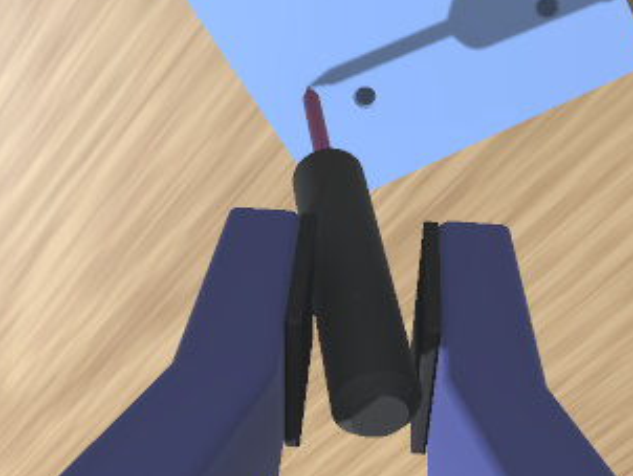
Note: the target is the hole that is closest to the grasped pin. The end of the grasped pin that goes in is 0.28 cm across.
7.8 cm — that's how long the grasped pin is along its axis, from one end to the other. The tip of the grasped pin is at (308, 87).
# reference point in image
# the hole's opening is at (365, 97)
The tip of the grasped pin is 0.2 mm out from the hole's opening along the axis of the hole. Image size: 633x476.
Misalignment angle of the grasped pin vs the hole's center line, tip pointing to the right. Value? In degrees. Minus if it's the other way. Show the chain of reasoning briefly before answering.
Tip at (308, 87)
50 mm back along its center line: (347, 269)
If it were straight, that would be at (278, 258)
The difference has a component of 70.5 px to the right
At about 7.54 px/mm, that's 70.5 / 7.54 = 9.4 mm
Its tail end leans asin(9.4 / 50) = 11° that way, so its tip points to the left
=> -11
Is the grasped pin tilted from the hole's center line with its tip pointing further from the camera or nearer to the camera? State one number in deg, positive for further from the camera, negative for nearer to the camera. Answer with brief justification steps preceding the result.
If it were straight, the grasped pin would be seen about 27° from end-on
It's seen about 29° from end-on
Its tail end leans 29 - 27 = 2° further from the camera, so its tip points nearer to the camera
=> -2
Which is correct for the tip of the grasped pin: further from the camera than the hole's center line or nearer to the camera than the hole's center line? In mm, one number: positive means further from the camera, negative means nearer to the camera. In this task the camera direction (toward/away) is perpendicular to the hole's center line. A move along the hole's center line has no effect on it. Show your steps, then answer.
Tip at (308, 87), hole at (365, 97)
Gap along the axis ≈ 0.2 mm
Pushed straight in, it lands at (308, 86)
Its miss has a component of 2.1 px nearer to the camera
Scale that way ≈ 5.4 px/mm
Offset = 2.1 / 5.4 = 0.4 mm
=> -0.4
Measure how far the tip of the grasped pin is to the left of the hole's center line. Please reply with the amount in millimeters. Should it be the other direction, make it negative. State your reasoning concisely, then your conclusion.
Tip at (308, 87), hole at (365, 97)
Gap along the axis ≈ 0.2 mm
Pushed straight in, it lands at (308, 86)
Its miss has a component of 58.2 px to the left
Scale that way ≈ 5.91 px/mm
Offset = 58.2 / 5.91 = 9.8 mm
=> 9.8
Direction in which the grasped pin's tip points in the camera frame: [-0.16, -0.66, 0.73]
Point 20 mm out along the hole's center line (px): (361, 156)
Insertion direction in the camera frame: [0.03, -0.64, 0.77]
